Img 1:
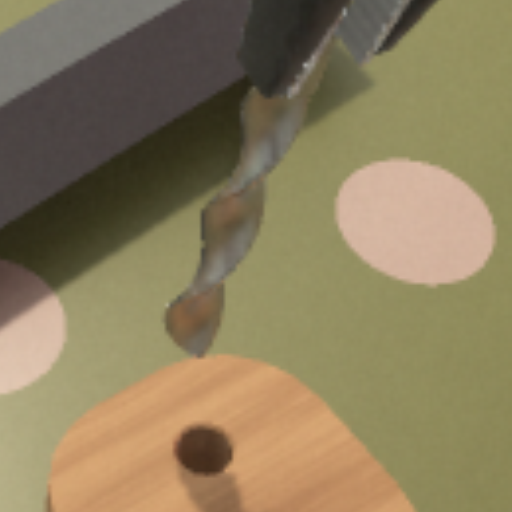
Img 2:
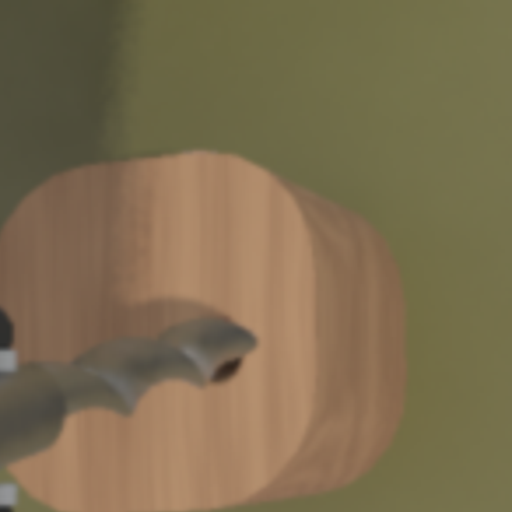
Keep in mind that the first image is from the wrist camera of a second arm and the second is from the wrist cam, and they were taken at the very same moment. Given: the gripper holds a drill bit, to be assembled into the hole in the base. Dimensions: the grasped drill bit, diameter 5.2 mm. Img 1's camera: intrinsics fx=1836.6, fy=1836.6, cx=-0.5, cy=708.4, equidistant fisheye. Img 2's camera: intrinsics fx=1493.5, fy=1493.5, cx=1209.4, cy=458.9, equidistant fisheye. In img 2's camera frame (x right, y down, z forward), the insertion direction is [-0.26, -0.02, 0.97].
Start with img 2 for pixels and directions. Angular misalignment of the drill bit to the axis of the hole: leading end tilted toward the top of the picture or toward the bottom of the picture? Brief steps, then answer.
Leading end at [229, 344]
30 mm back along its center line: [49, 401]
If it were straight, that would be at [49, 319]
The difference has a component of 82.2 px toward the bottom of the picture
At about 17.33 px/mm, that's 82.2 / 17.33 = 4.7 mm
Its back end leans asin(4.7 / 30) = 9° that way, so its leading end points toward the top of the picture
So: Up

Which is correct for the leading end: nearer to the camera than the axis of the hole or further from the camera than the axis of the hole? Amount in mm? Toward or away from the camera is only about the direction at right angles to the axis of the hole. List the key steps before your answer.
Img 2: leading end at [229, 344], hole at [214, 349]
Img 1: leading end at [184, 338], hole at [205, 449]
Let g be the gap along the axis, d the offset away from img 2's camera, and s the offset downward in img 2
s ≈ -0.6 mm
In img 2 it looks -1.2 mm out along the axis: 0.4 g + 0.92 d + 0.01 s = -1.2
In img 1 it looks 9.5 mm out along the axis: 0.56 g - 0.64 d + 0.53 s = 9.5
Solving: g = 10.7 mm, d = -6.0 mm
So: Nearer, 6.0 mm
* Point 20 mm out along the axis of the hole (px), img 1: [235, 323]
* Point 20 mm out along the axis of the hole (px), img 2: [113, 336]
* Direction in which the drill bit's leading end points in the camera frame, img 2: [-0.25, -0.18, 0.95]
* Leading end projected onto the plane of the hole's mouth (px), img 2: [275, 350]
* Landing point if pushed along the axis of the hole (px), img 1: [171, 403]

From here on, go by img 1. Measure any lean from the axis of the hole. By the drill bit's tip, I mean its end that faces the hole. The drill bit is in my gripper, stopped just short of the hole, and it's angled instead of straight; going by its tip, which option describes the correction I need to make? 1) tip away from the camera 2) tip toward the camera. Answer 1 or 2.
1

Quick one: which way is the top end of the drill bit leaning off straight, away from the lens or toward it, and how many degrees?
Away from the lens, 6°
